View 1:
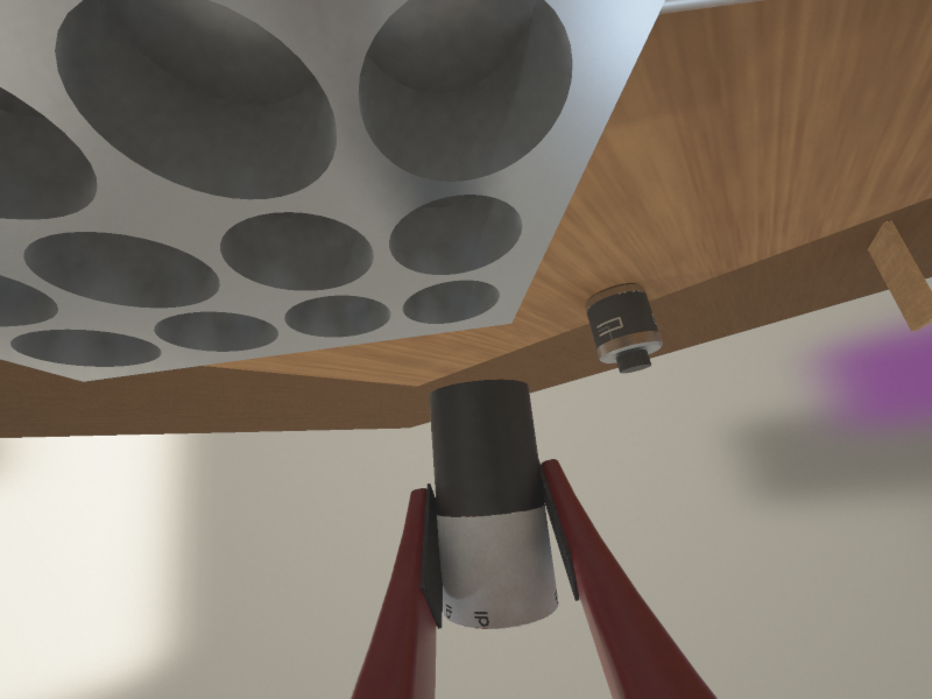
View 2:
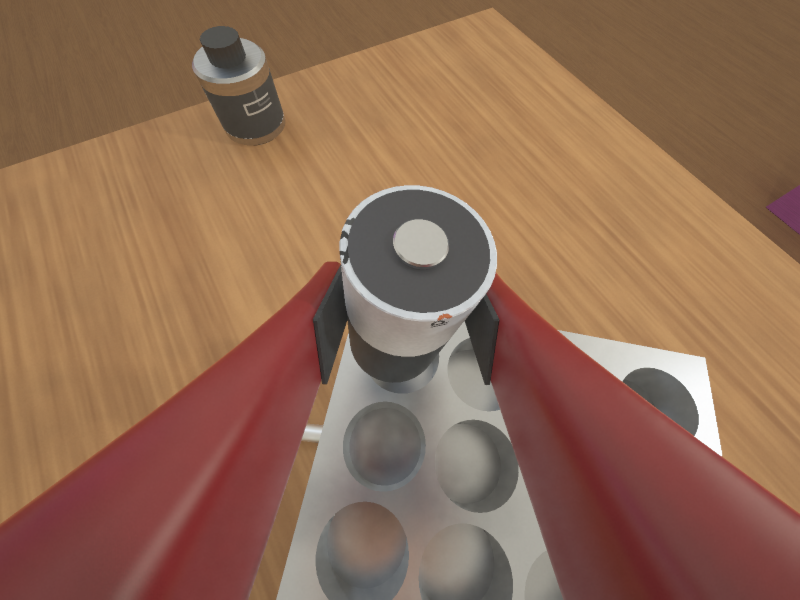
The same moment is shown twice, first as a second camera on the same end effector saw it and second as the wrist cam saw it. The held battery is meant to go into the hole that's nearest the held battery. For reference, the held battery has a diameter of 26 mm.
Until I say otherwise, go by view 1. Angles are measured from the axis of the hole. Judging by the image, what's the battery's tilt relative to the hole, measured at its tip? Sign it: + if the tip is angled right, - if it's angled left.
5°

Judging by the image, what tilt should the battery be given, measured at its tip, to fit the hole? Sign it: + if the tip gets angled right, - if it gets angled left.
-5°

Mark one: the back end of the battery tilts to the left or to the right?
left

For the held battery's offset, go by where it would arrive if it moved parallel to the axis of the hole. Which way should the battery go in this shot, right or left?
It should go left.

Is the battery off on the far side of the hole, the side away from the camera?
No

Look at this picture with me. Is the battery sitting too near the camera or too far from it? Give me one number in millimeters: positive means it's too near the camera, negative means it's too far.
+2 mm
